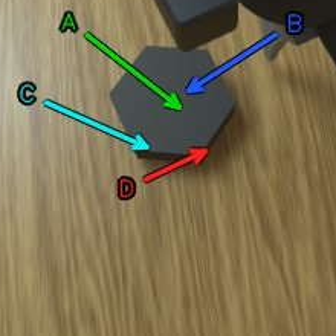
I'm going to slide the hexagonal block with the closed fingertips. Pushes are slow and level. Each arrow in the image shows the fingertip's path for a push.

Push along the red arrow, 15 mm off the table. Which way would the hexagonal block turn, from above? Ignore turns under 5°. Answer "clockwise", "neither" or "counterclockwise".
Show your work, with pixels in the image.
The push goes from (145, 179) to (204, 151).
In the image, it goes mostly right.
The center of mass is at (172, 103).
The push's line passes below the center of mass.
Pushing right, below the center of mass, turns it counterclockwise.
Answer: counterclockwise
